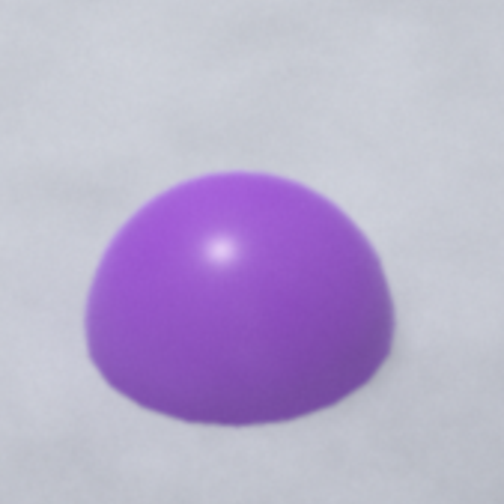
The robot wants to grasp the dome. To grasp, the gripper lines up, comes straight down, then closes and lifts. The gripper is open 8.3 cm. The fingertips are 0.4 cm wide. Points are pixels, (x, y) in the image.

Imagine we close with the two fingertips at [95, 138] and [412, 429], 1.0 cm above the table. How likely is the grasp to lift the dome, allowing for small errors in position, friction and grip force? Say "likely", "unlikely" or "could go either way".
could go either way
